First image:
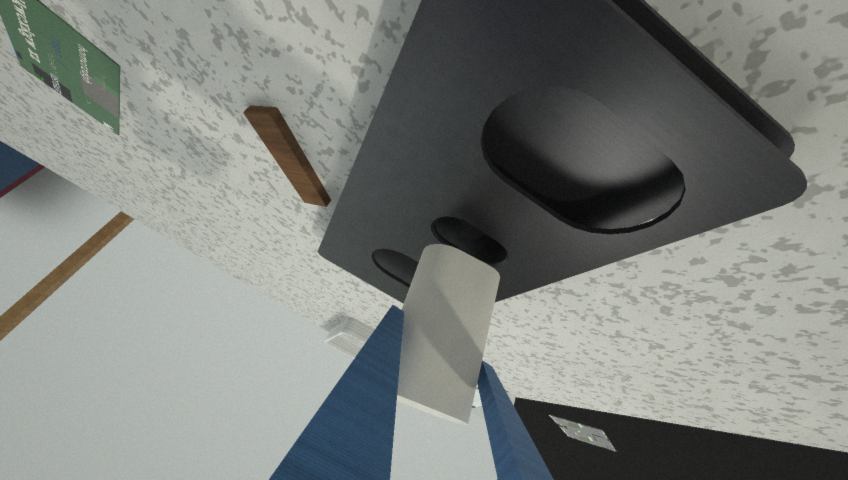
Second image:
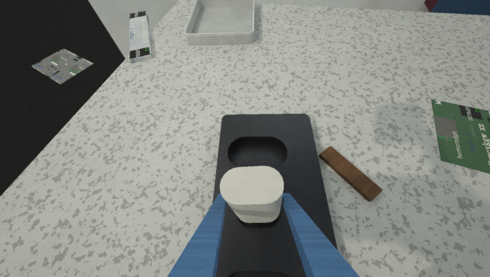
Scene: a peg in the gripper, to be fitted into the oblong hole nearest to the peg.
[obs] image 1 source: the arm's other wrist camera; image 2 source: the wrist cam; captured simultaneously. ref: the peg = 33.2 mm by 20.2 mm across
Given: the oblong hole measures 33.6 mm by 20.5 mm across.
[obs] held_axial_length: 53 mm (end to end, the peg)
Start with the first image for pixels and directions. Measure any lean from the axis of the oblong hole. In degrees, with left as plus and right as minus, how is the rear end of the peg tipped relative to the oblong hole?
-4°
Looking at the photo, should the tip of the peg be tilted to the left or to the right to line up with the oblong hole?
To the right.
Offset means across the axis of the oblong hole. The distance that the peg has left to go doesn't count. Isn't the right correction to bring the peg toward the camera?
Yes
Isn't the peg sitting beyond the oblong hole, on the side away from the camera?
Yes
